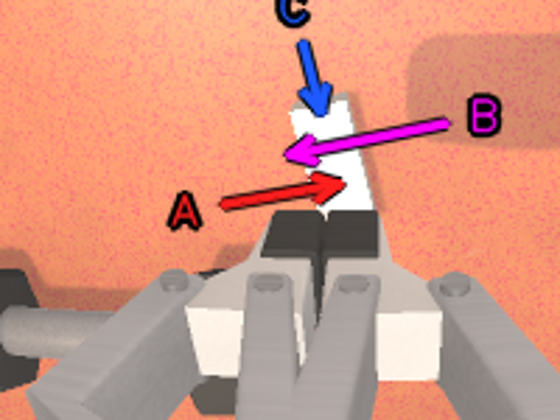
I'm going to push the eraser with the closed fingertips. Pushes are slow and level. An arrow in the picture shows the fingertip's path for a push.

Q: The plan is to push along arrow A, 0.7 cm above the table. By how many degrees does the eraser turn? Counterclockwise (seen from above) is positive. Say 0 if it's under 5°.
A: 35
